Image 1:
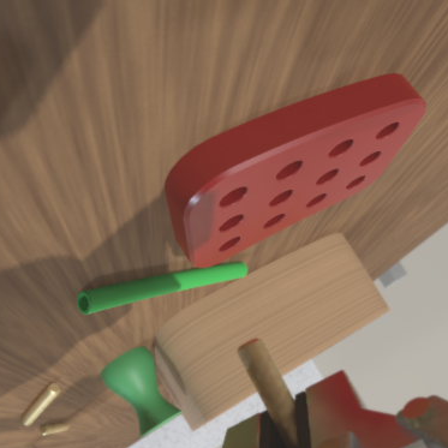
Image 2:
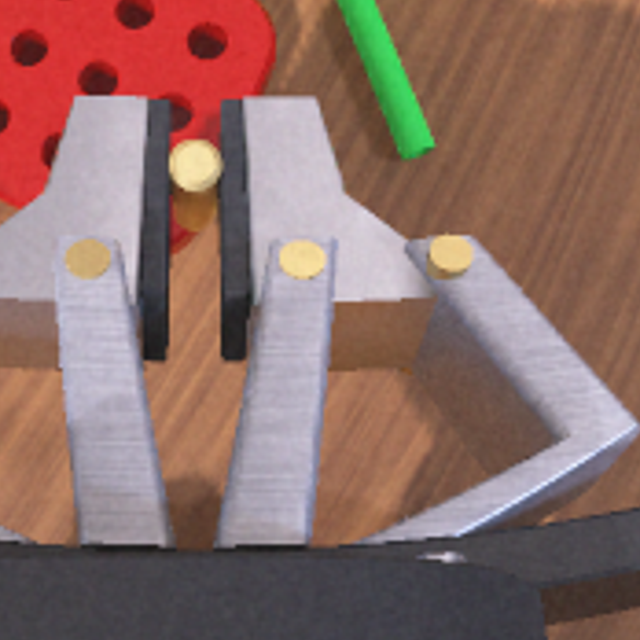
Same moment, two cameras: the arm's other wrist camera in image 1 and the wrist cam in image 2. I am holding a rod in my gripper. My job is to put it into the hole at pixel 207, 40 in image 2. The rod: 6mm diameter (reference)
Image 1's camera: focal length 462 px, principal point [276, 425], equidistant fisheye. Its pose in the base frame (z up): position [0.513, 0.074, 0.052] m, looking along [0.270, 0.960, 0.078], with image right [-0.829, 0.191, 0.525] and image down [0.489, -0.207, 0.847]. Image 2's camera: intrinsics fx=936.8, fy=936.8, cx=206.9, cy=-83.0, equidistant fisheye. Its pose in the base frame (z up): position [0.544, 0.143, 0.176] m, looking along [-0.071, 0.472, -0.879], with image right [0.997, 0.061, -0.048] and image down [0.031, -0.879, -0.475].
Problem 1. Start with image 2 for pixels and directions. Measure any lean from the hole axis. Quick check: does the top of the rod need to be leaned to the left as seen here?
Yes.
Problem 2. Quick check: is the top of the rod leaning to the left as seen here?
No.
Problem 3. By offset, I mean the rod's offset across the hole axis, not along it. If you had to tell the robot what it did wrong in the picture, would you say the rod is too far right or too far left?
I'd say it's too far left.
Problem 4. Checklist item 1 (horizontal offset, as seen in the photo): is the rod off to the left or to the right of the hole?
Left
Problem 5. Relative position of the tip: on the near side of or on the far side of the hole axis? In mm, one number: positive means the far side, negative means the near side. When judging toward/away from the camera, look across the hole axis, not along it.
-38
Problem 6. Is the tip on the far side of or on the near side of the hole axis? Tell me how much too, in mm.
38 mm to the near side
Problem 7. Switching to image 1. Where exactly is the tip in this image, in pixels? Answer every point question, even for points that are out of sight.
[247, 343]
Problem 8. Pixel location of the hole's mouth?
[230, 244]
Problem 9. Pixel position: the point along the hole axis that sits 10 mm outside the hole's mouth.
[247, 271]
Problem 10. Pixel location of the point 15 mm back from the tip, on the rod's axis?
[281, 407]
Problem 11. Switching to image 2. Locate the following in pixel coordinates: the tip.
[195, 212]
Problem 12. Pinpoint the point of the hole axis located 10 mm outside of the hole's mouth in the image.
[204, 20]
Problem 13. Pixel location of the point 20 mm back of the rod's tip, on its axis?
[195, 185]
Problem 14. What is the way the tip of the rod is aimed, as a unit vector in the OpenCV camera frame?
[-0.01, 0.46, 0.89]
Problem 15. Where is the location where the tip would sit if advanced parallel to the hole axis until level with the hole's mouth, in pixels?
[206, 244]
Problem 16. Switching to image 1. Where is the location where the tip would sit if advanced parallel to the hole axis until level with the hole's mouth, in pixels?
[171, 221]
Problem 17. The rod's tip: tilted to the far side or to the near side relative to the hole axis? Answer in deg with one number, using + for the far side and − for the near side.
0
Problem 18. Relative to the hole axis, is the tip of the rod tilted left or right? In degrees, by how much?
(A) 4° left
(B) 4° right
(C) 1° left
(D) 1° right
B
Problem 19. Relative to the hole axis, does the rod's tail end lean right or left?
left
